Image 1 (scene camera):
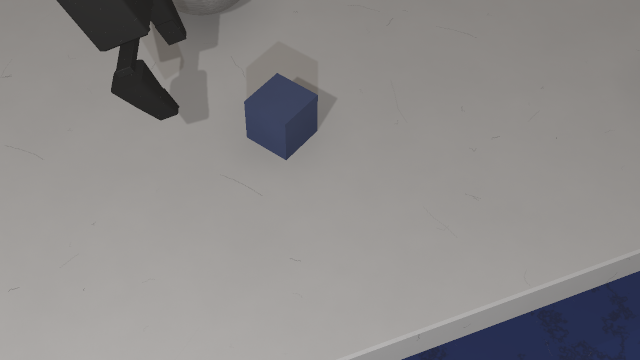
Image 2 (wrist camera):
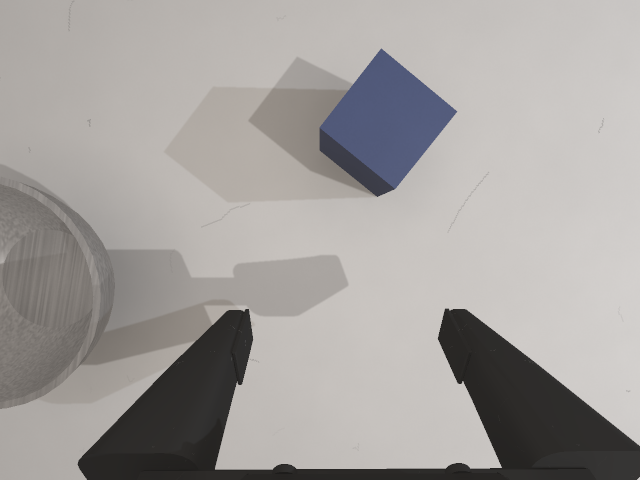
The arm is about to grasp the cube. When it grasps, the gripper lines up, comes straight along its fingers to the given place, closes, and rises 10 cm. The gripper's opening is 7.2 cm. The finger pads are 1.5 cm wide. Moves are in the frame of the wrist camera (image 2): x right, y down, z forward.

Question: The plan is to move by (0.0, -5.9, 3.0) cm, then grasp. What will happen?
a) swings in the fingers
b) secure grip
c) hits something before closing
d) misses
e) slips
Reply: e

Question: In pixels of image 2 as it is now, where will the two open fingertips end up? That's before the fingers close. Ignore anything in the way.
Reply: (265, 183) and (416, 183)

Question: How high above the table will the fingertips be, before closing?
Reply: 1.3 cm
